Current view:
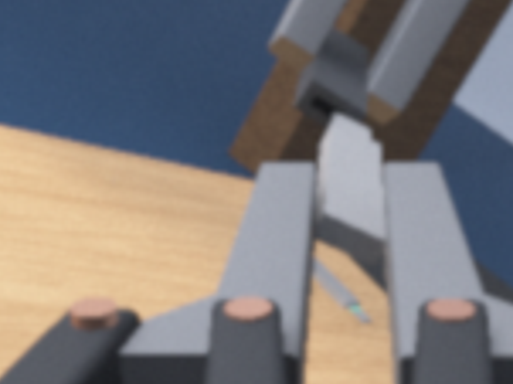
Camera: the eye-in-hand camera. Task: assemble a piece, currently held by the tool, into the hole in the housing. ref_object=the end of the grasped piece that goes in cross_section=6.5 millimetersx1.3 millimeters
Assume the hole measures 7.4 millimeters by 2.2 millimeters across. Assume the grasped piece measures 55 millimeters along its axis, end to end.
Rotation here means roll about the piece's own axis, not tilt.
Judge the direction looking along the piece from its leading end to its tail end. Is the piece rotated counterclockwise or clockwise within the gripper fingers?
counterclockwise

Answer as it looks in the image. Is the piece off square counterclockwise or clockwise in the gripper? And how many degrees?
clockwise, 26 degrees

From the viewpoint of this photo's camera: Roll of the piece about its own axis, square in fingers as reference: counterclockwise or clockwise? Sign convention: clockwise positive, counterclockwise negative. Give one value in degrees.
26

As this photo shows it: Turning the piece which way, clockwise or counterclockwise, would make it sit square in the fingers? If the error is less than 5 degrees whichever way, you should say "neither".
counterclockwise
